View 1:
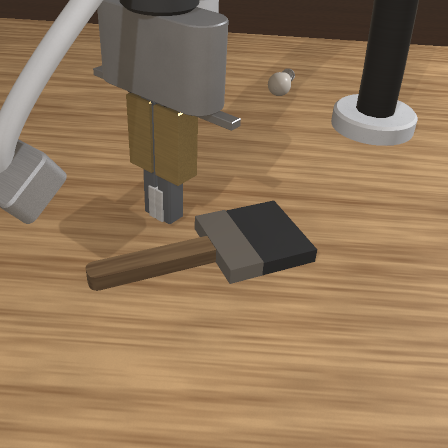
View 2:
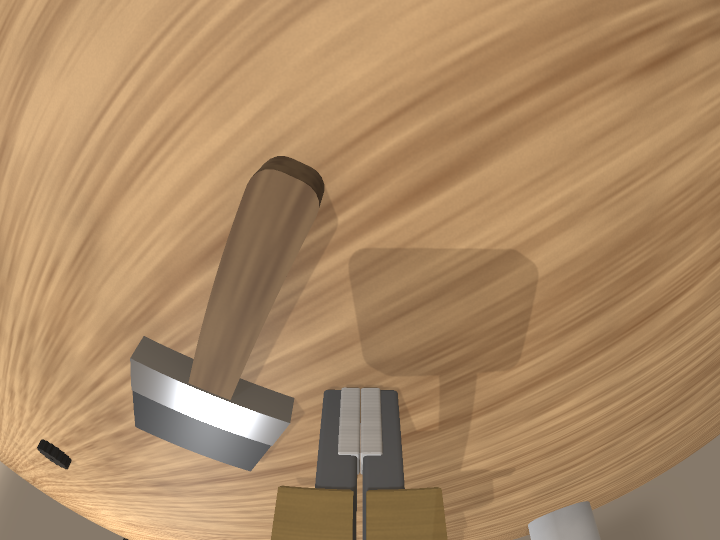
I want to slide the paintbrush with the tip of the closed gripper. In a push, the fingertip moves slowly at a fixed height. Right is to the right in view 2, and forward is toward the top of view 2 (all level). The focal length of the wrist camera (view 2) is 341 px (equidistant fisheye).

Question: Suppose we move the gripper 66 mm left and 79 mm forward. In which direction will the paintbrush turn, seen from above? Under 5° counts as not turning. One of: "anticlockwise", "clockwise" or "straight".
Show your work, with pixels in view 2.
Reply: The push goes from (360, 401) to (141, 226).
In view 2, it goes mostly left.
The center of mass is at (209, 392).
The push's line passes above the center of mass.
Pushing left, above the center of mass, turns it counterclockwise.
Answer: anticlockwise

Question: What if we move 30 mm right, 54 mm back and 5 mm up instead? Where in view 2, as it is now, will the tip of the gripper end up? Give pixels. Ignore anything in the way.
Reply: (418, 463)

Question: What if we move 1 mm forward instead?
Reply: (360, 399)

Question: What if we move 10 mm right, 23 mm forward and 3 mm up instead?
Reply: (390, 373)

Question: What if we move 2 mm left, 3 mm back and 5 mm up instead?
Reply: (355, 416)

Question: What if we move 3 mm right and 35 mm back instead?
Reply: (366, 440)

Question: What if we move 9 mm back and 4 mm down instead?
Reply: (360, 406)
